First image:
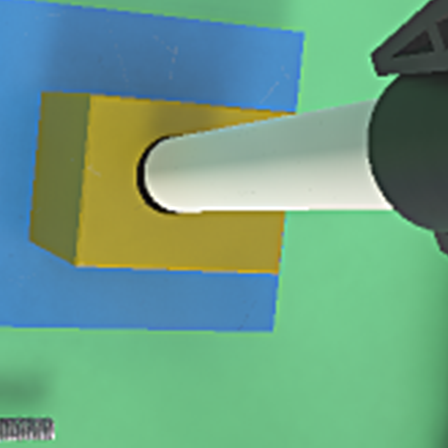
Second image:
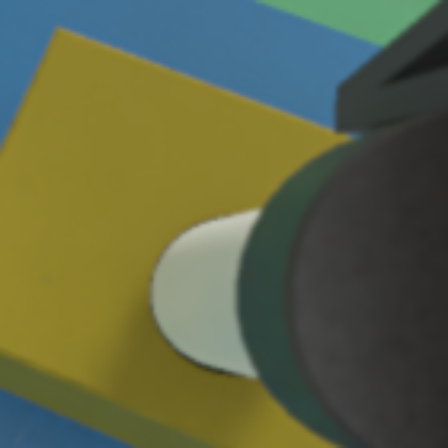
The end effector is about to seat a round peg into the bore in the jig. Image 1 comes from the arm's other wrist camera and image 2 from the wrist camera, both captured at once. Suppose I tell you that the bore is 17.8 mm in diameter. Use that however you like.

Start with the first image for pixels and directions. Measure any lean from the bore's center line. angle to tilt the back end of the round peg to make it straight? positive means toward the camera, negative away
-4°
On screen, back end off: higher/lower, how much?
Higher, 8°
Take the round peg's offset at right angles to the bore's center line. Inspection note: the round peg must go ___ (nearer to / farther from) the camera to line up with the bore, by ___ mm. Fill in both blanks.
Nearer to, 1 mm
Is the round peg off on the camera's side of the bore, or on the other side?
the other side
